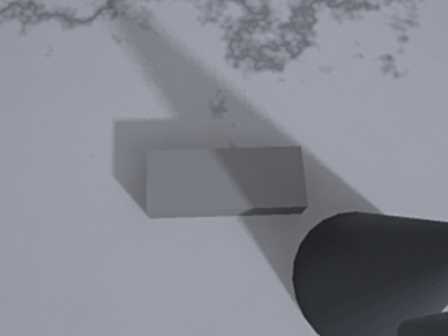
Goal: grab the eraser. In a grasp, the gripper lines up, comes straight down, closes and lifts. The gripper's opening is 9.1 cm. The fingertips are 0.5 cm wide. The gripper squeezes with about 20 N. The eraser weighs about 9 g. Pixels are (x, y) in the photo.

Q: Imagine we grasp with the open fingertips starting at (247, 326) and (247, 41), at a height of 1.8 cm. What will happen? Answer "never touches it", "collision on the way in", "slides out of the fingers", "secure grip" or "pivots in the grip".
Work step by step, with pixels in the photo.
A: Way in: clear.
Between the pads: nothing. They close 0.7 cm short of it.
Answer: never touches it
